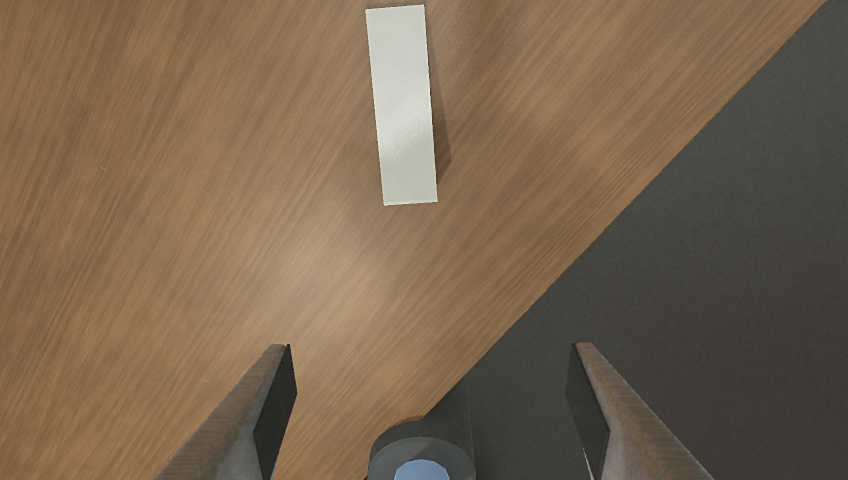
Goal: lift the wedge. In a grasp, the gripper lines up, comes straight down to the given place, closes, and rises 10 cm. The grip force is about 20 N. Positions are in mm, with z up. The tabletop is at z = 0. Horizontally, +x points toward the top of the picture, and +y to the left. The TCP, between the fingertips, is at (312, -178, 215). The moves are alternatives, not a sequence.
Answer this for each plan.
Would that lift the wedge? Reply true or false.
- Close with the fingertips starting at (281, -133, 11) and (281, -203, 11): true
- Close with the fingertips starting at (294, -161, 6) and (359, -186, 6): false
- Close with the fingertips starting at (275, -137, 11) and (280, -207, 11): true
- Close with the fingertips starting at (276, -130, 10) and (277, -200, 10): true
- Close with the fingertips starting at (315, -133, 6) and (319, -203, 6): true
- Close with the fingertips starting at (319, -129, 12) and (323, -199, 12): true
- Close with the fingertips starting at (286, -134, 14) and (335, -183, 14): false
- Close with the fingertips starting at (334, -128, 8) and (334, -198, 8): true
